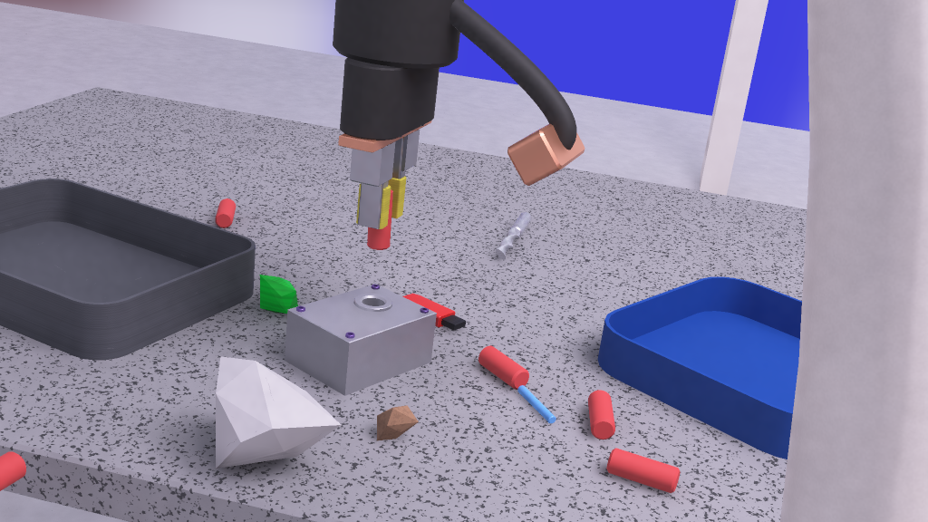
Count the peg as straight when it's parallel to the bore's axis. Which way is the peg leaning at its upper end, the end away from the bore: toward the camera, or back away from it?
Back away from it

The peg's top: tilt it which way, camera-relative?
Toward the camera.

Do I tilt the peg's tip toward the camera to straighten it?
No.
